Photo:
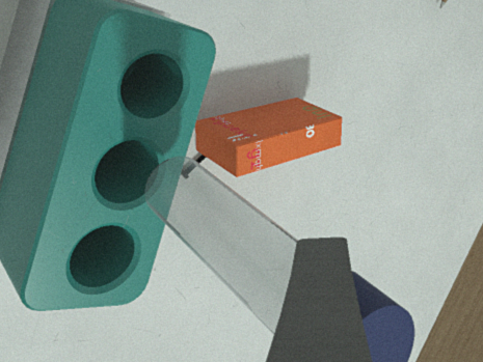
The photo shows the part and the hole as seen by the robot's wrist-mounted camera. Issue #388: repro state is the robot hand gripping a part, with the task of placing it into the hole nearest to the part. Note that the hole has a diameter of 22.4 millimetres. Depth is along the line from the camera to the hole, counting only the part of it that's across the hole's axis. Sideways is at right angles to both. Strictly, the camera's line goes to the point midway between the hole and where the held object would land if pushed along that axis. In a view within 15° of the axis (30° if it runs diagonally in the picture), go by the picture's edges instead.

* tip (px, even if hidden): (173, 184)
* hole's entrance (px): (129, 173)
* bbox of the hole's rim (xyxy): [96, 141, 160, 205]
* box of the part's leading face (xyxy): [146, 158, 199, 211]
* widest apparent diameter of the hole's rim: 70 px
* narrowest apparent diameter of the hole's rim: 57 px
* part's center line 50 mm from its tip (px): (258, 260)
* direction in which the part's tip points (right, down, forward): [-0.59, -0.24, 0.77]
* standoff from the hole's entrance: 17 mm
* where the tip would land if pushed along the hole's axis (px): (150, 166)
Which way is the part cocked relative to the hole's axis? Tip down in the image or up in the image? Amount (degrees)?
up, 1.4°
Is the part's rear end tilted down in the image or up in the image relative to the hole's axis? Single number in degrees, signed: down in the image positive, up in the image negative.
+1.4
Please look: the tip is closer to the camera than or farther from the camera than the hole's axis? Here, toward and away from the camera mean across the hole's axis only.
farther
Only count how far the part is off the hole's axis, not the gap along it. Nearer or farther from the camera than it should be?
farther
